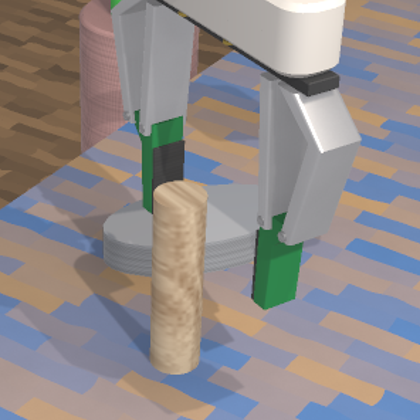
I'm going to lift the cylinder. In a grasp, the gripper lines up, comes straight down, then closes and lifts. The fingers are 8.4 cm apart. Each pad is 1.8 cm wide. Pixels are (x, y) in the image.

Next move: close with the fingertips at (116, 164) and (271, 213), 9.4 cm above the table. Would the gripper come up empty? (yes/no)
no
